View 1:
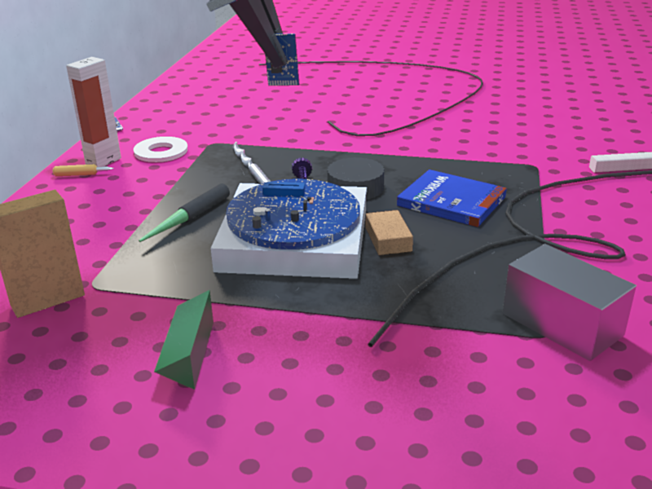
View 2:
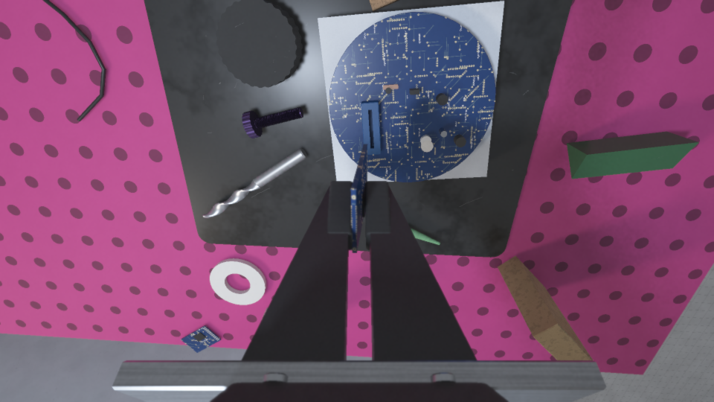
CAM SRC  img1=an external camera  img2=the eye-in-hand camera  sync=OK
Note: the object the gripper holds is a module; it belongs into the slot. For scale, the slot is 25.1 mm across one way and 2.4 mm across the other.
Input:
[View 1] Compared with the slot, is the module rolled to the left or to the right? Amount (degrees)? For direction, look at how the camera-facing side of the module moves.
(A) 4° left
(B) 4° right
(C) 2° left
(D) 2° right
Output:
A

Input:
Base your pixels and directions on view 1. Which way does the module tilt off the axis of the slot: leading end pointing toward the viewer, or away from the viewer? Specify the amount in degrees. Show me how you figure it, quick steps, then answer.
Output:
If it were straight, the module would be seen about 71° from end-on
It's seen about 76° from end-on
Its back end leans 76 - 71 = 5° away from the viewer, so its leading end points toward the viewer
=> Toward, 5°
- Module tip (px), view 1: (283, 85)
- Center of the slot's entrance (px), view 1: (283, 185)
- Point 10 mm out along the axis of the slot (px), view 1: (283, 173)
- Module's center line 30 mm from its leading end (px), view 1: (280, 45)
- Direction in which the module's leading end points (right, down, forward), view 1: [0.07, 0.89, 0.45]
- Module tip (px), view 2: (365, 171)
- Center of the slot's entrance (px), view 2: (371, 129)
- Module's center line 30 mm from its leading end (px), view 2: (357, 209)
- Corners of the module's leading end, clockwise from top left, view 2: (363, 143), (367, 143), (367, 197), (363, 197)
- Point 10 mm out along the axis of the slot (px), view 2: (370, 133)
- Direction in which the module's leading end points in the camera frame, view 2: [0.11, -0.50, 0.86]
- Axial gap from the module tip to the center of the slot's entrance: 83.1 mm
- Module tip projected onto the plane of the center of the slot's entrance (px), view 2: (369, 123)
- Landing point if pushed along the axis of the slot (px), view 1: (288, 184)

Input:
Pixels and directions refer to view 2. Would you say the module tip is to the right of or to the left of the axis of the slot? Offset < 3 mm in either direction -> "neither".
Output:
neither

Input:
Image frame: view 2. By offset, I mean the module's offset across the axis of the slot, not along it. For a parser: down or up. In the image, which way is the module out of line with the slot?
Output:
up
